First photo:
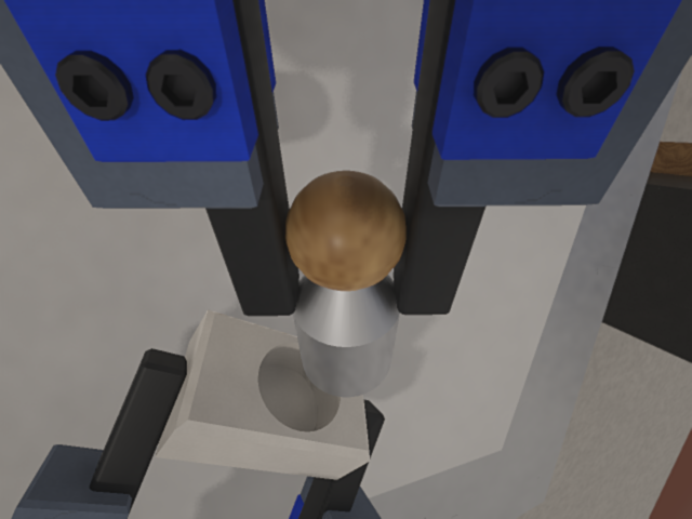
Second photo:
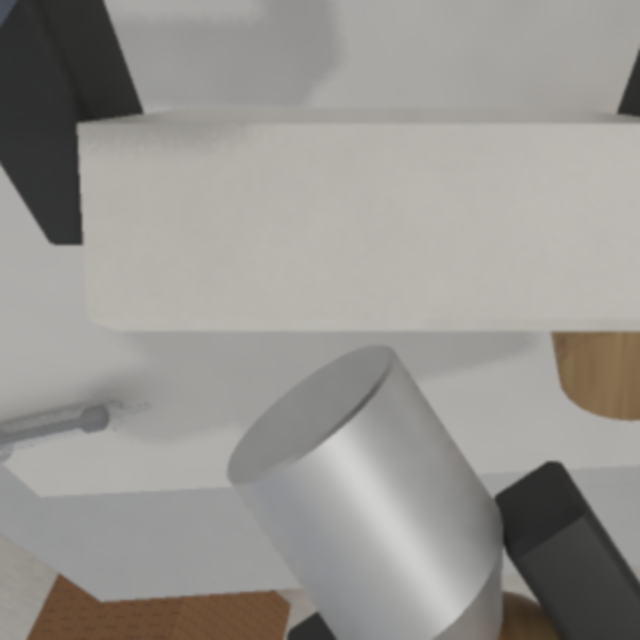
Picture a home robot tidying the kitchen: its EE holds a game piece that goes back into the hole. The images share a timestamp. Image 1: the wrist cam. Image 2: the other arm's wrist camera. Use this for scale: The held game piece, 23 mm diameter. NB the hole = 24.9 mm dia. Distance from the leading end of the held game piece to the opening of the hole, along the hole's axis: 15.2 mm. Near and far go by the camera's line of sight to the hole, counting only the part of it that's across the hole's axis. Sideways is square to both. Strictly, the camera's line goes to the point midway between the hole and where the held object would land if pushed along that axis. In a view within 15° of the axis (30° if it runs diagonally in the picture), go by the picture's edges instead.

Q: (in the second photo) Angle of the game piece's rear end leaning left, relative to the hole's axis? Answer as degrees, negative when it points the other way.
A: -33

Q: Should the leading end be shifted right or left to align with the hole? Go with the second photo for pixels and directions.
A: right

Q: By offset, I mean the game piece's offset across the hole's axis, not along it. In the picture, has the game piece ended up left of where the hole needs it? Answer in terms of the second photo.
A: Yes

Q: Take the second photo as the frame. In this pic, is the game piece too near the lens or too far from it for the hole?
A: Too far

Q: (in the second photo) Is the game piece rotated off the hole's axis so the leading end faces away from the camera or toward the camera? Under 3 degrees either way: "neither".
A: away
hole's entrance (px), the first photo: (301, 383)
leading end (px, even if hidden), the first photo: (346, 353)
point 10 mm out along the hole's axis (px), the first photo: (320, 366)
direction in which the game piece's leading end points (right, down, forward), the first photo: [0.01, 0.70, 0.72]
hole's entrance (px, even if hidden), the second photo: (351, 282)
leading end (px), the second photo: (309, 405)
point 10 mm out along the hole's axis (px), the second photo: (351, 369)
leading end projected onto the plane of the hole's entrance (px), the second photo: (308, 277)
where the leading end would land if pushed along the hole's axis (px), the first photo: (317, 380)
